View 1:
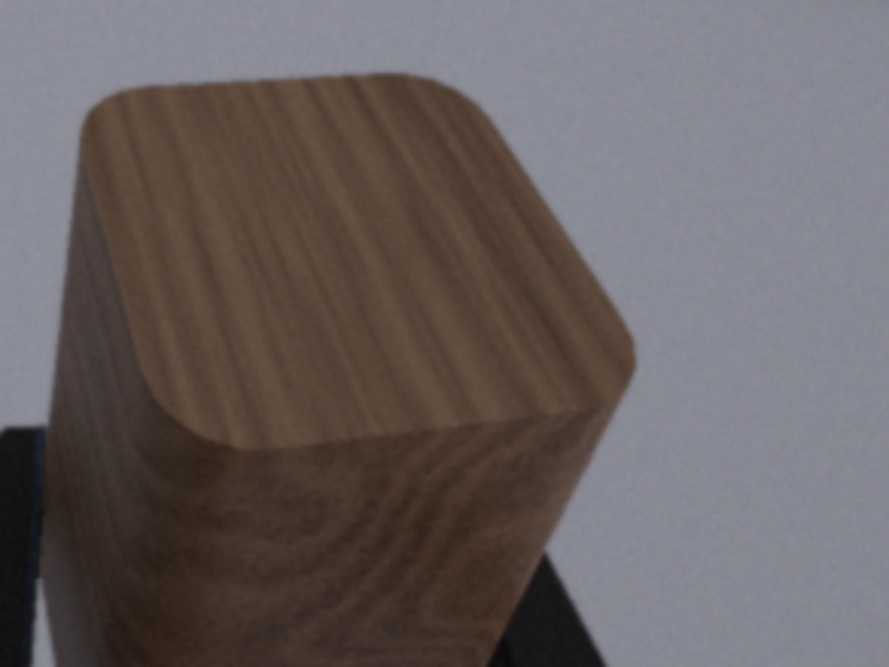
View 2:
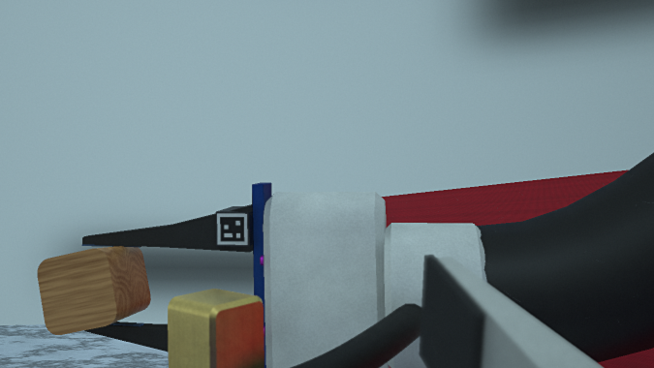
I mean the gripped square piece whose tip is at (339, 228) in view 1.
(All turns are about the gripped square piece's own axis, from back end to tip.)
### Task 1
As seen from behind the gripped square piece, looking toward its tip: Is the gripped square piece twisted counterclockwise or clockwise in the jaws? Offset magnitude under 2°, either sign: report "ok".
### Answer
clockwise
